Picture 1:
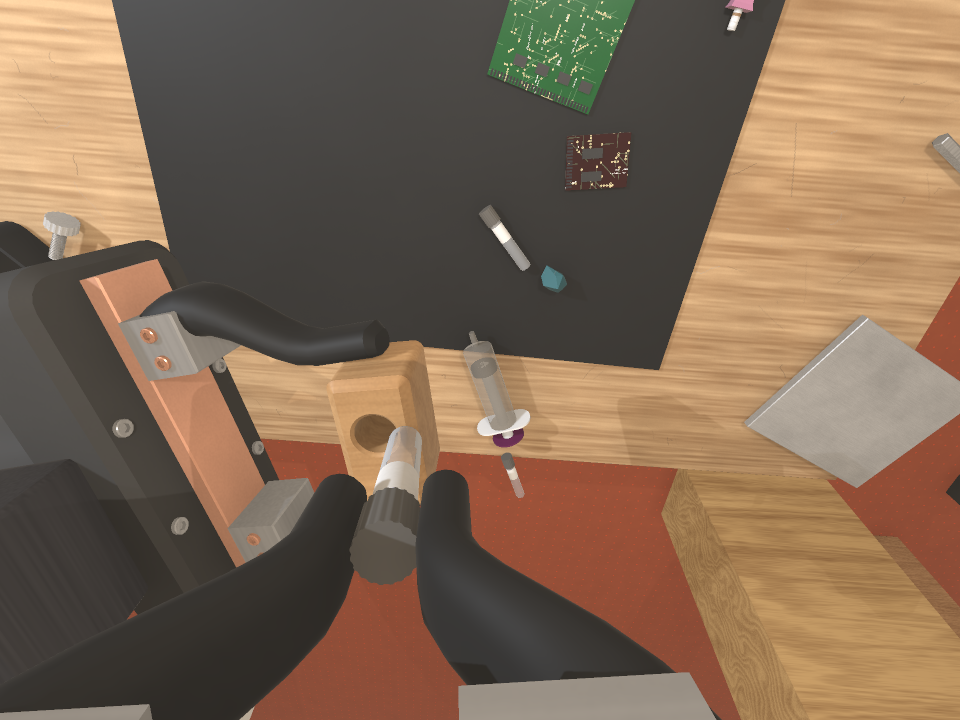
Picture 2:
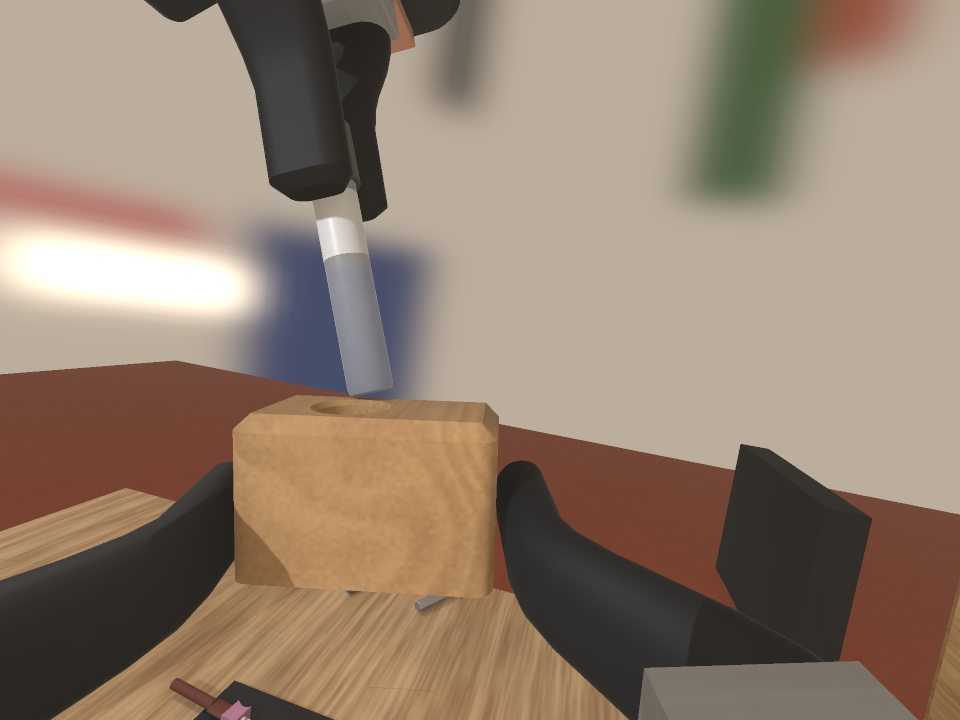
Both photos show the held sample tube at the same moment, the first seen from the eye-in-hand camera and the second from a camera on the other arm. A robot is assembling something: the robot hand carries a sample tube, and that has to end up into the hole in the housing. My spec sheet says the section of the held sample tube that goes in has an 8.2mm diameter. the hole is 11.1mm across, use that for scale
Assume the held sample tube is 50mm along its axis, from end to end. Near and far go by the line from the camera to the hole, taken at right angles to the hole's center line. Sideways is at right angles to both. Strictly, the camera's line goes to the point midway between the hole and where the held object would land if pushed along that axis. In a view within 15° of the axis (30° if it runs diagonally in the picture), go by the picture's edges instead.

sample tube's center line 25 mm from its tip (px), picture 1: (398, 481)
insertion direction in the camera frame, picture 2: [-0.03, 1.00, 0.09]
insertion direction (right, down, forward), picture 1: [0.04, -0.40, 0.92]
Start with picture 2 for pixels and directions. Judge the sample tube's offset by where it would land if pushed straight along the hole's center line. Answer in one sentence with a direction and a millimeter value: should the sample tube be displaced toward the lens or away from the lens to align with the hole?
It should be displaced 7.1 mm toward the lens.
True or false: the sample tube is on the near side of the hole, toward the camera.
False
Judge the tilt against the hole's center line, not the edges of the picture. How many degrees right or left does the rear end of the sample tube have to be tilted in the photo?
11° right.
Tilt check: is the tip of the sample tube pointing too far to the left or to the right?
right
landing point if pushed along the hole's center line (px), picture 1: (406, 438)
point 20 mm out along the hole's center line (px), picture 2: (352, 283)
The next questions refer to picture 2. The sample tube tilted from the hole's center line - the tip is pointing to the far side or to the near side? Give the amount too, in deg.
13° to the near side
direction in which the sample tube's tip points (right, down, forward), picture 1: [-0.09, -0.15, 0.98]
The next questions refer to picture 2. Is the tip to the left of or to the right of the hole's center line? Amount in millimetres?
3.3 mm right
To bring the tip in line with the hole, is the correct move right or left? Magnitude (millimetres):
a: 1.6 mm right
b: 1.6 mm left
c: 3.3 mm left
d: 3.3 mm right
c
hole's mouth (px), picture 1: (375, 436)
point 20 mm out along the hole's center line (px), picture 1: (353, 487)
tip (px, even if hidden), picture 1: (405, 440)
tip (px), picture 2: (371, 392)
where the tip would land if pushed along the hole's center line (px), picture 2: (371, 398)
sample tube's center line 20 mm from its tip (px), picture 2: (351, 285)
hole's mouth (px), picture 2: (351, 406)
